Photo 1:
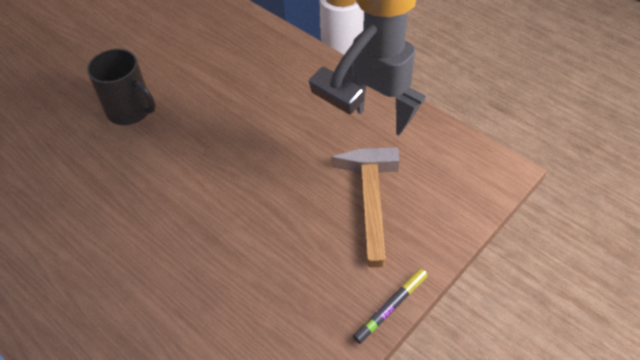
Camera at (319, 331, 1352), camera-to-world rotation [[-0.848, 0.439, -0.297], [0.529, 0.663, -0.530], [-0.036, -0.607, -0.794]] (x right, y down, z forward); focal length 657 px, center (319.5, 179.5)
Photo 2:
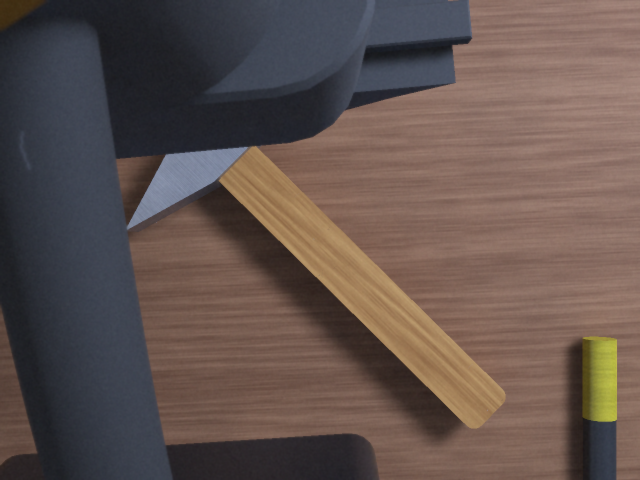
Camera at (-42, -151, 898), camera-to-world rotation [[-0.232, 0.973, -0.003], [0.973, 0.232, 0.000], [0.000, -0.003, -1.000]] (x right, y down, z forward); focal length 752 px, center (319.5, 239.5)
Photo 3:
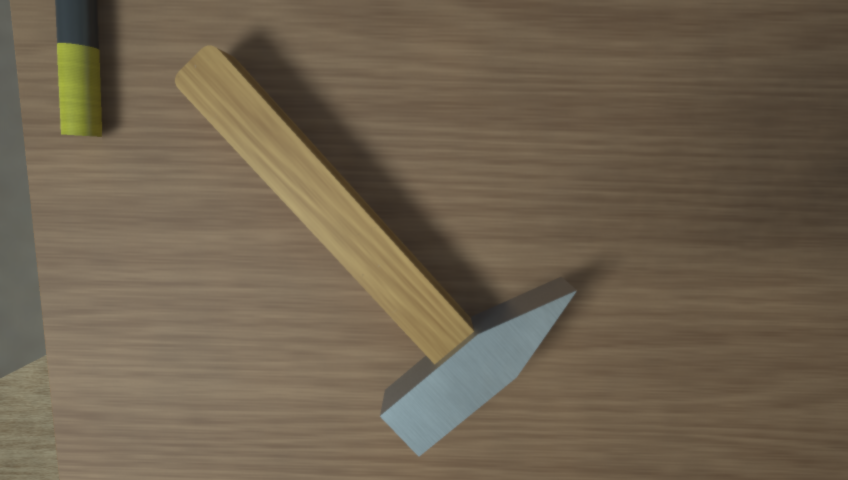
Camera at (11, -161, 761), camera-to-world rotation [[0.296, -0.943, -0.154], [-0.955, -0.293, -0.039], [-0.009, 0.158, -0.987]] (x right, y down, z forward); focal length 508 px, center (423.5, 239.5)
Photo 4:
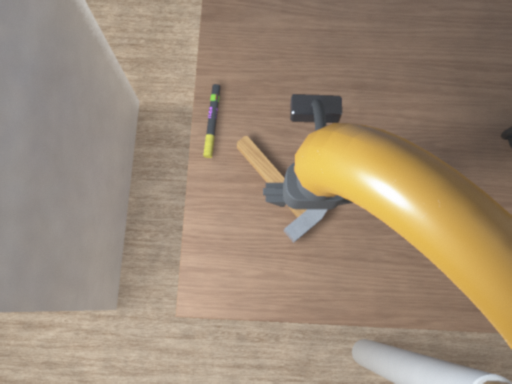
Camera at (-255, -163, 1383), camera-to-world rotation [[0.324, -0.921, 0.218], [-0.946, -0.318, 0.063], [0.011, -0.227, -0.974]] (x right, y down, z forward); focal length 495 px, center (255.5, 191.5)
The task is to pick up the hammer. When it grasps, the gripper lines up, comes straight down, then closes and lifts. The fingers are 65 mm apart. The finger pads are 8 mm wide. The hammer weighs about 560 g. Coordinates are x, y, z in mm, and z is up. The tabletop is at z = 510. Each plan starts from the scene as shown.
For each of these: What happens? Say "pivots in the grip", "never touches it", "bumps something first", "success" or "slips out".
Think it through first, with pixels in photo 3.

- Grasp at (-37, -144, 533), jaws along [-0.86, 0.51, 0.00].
Open fingertips: (310, 294) and (414, 200)
Their height above the table: 23 mm
Way in: clear.
Between the pads: nothing. They close 2 mm short of it.
Answer: never touches it

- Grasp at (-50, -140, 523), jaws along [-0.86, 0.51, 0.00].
Open fingertips: (300, 311) and (398, 222)
Their height above the table: 13 mm
Way in: clear.
The fingers overlap it by 8 mm from their tips.
Width at the pads: 25 mm
Once gripped, the pads press on it about 10° from head-on.
Weight: about 560 g
Center of mass: (453, 352), 66 mm horizontally from the middle of where it's gripped
That's more twist than the pads can resist.
Answer: pivots in the grip
